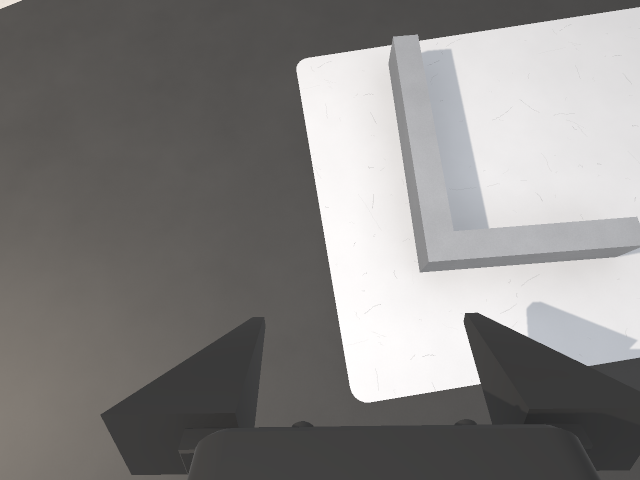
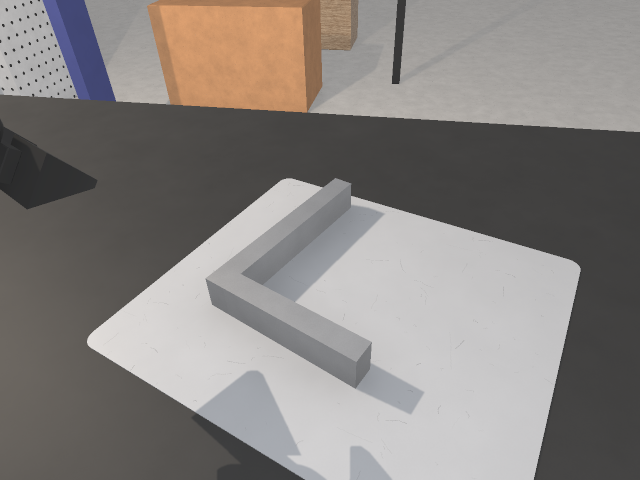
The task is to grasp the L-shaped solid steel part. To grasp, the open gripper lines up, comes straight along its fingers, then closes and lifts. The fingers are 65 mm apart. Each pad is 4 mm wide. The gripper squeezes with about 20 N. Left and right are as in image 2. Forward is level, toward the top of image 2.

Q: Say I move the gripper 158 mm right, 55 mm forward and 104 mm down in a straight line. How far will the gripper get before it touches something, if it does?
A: About 177 mm
